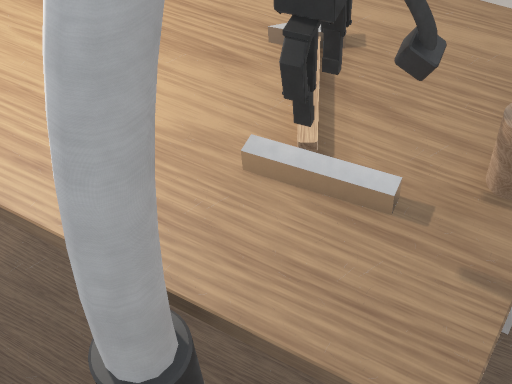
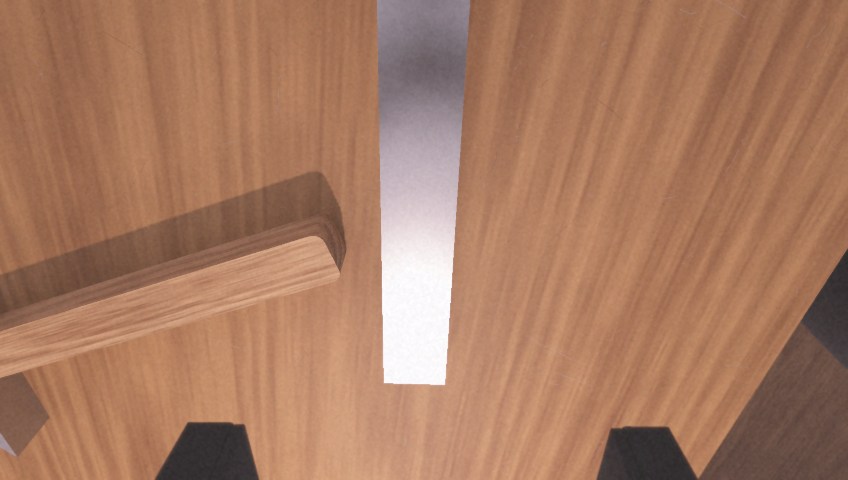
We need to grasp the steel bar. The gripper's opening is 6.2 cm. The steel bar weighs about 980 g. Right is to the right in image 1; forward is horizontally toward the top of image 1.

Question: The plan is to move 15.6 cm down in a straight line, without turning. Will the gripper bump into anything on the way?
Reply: Yes.
